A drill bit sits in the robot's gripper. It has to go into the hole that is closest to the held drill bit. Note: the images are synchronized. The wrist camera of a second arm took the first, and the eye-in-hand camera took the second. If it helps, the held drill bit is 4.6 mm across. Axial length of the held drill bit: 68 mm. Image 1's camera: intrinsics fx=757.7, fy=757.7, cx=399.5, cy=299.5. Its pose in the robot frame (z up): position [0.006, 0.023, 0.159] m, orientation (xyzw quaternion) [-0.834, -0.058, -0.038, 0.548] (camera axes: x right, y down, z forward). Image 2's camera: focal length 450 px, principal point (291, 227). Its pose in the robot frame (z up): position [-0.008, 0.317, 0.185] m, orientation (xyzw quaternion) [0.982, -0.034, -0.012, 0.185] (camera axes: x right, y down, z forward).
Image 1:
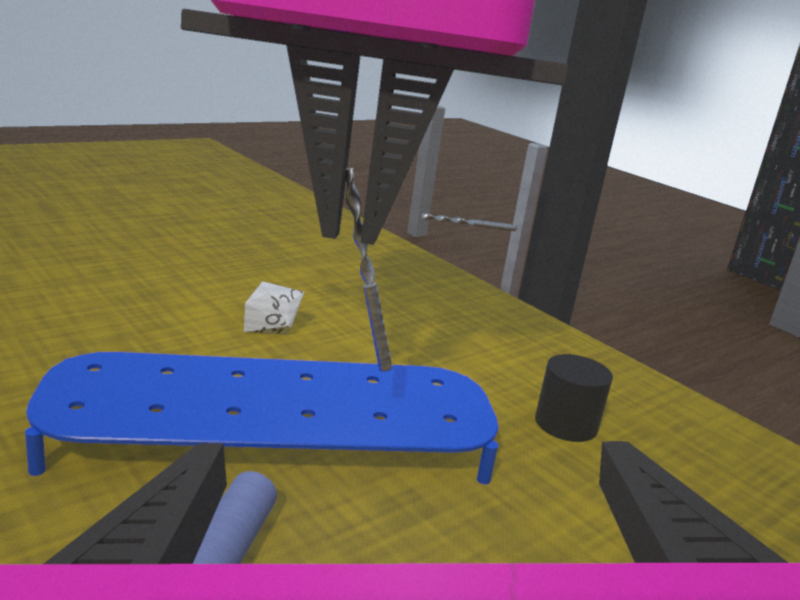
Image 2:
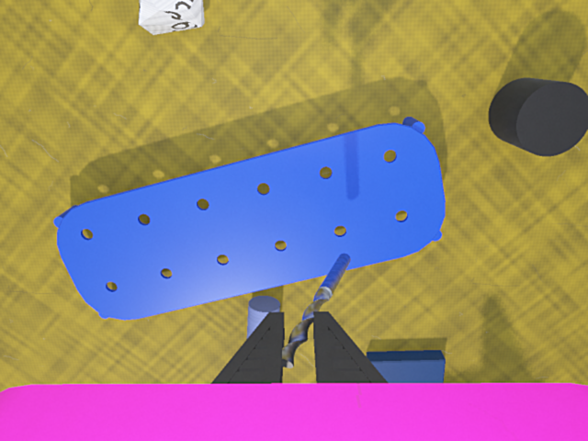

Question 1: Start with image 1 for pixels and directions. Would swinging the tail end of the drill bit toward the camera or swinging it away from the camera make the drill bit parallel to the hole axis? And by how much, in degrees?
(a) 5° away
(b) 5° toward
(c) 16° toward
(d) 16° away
b
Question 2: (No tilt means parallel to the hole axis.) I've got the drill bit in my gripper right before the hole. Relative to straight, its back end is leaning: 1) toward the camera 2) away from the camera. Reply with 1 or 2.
2
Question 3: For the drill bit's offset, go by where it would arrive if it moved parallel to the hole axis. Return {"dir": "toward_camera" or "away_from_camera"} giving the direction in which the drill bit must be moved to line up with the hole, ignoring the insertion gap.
{"dir": "away_from_camera"}
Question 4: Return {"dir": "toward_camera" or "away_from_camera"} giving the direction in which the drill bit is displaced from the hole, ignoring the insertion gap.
{"dir": "toward_camera"}
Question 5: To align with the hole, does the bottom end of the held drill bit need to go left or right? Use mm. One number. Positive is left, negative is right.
-0.3
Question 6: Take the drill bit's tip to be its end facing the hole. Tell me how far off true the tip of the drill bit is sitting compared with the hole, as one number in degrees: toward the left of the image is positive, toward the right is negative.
-17°
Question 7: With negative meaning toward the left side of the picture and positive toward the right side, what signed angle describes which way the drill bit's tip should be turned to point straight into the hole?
-17°
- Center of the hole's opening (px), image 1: (380, 415)
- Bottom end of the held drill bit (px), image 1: (385, 369)
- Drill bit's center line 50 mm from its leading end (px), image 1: (358, 224)
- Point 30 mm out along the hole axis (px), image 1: (390, 339)
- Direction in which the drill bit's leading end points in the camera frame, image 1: [0.17, 0.94, 0.30]
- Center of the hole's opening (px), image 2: (340, 231)
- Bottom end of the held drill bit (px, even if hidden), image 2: (344, 258)
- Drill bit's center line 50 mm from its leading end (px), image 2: (305, 325)
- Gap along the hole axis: 19.9 mm
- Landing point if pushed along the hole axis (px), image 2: (339, 237)
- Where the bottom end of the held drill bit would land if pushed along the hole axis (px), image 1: (379, 420)
